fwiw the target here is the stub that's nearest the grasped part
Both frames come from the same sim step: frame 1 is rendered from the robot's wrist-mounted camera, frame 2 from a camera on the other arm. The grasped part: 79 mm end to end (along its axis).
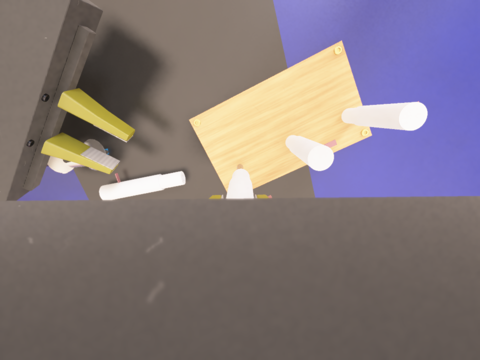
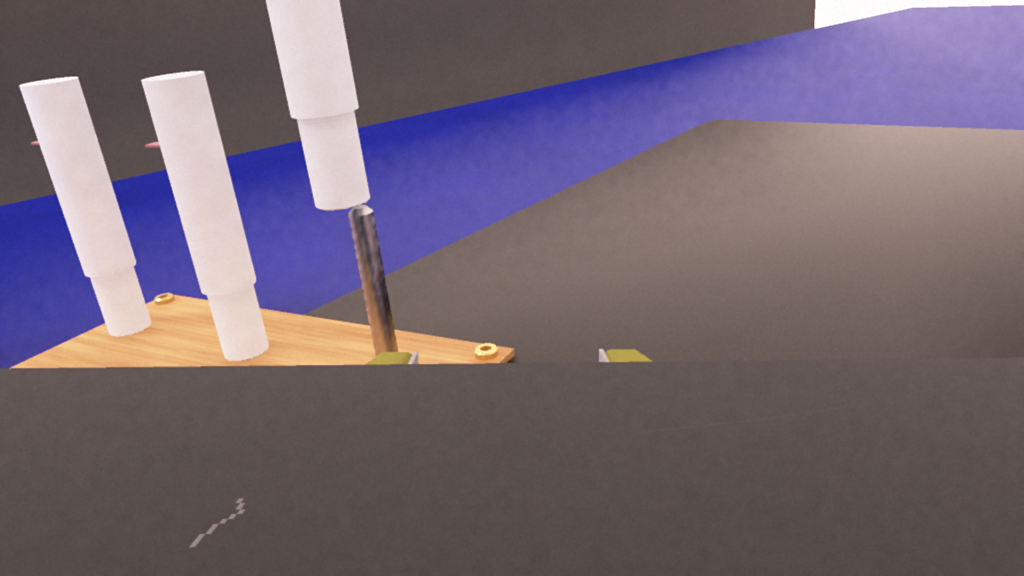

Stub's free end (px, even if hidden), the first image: x=239, y=180
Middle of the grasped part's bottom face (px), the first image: x=240, y=177
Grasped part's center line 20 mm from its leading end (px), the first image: x=240, y=185
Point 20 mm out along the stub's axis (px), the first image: x=238, y=189
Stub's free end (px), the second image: x=359, y=206
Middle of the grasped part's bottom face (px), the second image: x=343, y=202
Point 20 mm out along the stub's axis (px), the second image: x=343, y=122
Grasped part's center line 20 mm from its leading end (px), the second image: x=326, y=117
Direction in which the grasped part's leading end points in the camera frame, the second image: [0.10, 0.91, 0.40]
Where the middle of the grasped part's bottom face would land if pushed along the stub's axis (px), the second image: x=344, y=209
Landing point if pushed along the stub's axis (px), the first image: x=240, y=176
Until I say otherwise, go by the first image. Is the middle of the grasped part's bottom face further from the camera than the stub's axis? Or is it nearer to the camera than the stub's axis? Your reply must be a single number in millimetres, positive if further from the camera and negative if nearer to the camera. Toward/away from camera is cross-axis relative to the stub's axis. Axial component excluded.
-3
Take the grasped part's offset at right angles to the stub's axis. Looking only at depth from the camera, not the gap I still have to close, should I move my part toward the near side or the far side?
Toward the far side.
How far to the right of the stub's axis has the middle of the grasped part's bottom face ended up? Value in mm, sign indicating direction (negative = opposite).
1
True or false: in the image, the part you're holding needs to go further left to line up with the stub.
True
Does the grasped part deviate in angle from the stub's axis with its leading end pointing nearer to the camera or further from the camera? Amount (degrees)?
Further, 0.2°
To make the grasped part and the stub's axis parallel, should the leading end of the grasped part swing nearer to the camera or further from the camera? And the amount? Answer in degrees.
Nearer, 0.2°
